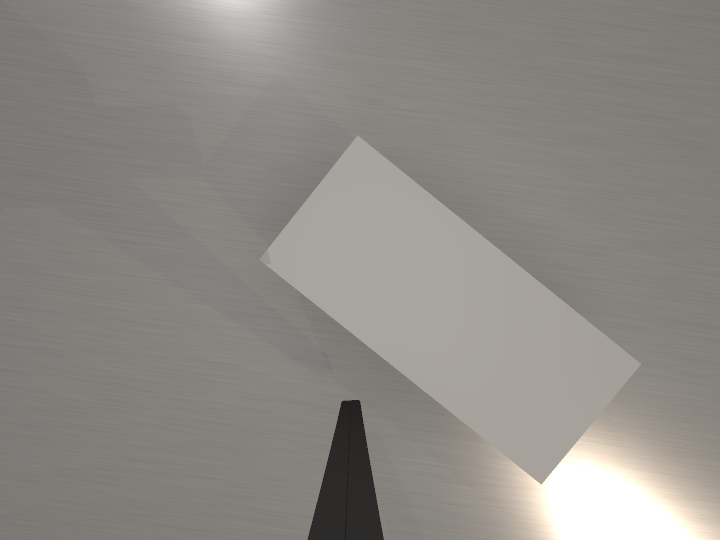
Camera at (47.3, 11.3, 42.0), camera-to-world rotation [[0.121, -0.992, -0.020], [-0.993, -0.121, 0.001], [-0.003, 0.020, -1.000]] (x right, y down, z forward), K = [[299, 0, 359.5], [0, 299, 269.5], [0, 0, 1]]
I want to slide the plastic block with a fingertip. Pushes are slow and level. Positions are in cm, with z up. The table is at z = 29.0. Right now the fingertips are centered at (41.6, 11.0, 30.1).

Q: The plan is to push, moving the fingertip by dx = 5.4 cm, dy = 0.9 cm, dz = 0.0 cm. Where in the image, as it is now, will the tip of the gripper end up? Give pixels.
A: (345, 268)

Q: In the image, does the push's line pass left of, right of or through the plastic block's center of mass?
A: Left of it

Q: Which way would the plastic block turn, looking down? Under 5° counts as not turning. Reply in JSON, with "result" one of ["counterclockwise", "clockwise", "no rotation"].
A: {"result": "clockwise"}
